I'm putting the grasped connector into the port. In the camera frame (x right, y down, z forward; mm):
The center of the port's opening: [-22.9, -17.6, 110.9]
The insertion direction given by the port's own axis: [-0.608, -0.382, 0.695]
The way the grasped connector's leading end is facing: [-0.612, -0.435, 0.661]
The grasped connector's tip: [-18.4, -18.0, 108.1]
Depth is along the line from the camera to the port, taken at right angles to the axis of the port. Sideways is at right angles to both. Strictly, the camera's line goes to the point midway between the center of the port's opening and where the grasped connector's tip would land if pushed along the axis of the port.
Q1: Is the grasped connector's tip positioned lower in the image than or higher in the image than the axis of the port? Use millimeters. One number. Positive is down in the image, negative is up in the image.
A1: -3

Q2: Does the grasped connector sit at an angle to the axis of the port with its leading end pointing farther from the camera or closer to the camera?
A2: Closer

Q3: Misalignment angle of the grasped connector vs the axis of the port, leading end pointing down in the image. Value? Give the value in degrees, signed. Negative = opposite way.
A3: -2.6

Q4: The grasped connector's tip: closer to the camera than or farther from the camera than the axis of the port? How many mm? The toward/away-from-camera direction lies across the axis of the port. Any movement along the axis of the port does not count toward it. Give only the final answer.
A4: Farther, 1 mm
